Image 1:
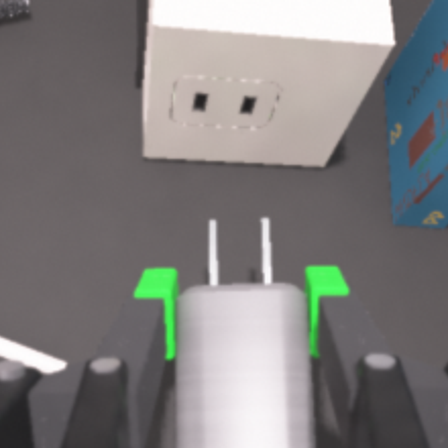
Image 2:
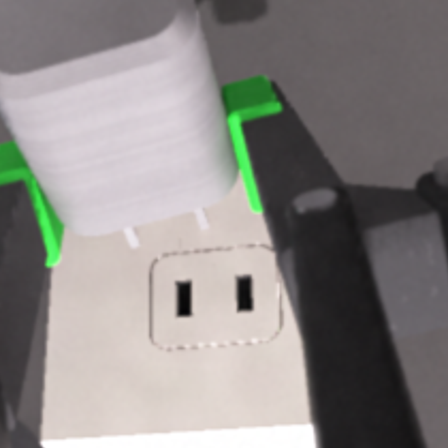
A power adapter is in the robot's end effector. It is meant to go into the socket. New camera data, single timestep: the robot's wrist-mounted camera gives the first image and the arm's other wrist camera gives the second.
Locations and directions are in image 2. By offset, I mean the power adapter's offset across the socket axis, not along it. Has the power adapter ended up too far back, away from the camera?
No
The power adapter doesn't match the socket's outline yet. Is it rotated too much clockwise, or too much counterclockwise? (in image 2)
It's rotated too much counterclockwise.
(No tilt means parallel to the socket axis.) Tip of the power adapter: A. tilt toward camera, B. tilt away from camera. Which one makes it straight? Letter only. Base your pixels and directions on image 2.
B
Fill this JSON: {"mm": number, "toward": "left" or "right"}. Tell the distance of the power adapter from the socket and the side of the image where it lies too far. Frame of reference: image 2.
{"mm": 2.9, "toward": "left"}
